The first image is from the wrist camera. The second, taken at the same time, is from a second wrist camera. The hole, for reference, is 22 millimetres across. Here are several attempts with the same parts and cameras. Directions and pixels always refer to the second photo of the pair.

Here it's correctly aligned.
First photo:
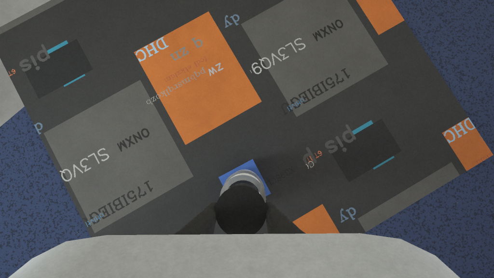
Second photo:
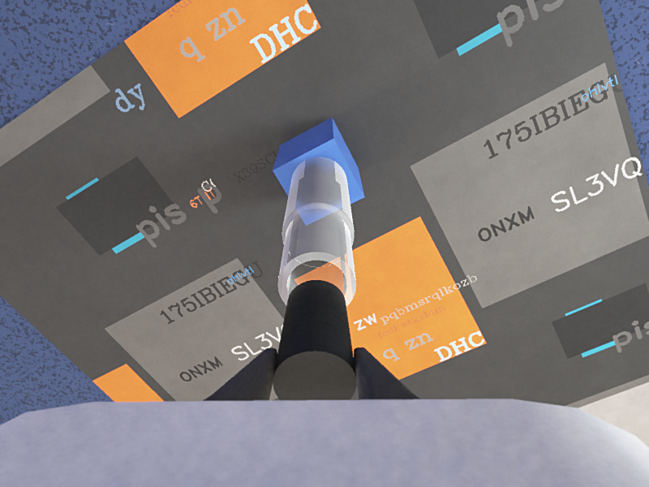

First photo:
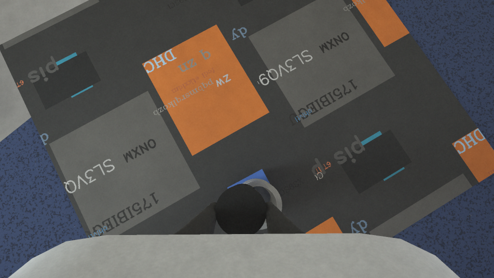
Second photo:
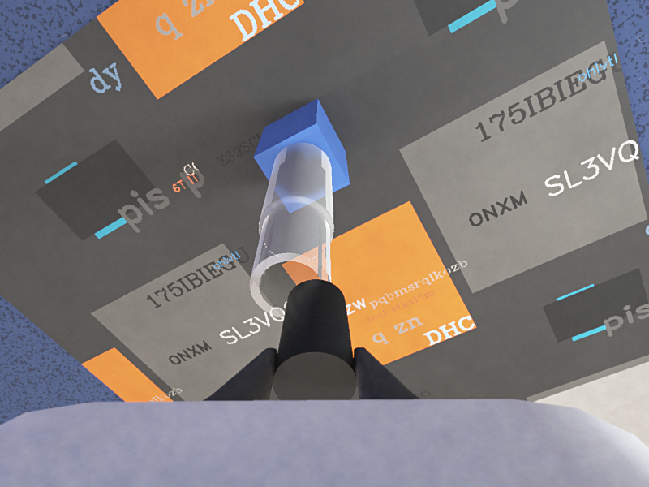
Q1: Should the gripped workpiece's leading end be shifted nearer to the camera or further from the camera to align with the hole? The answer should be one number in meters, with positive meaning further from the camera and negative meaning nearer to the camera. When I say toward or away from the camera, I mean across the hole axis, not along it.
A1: -0.0019
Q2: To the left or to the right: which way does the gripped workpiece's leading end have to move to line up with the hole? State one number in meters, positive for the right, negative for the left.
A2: -0.0092
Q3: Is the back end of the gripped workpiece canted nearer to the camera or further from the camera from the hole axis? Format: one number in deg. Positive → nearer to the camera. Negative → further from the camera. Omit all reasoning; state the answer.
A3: 3
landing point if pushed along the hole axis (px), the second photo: x=316, y=293
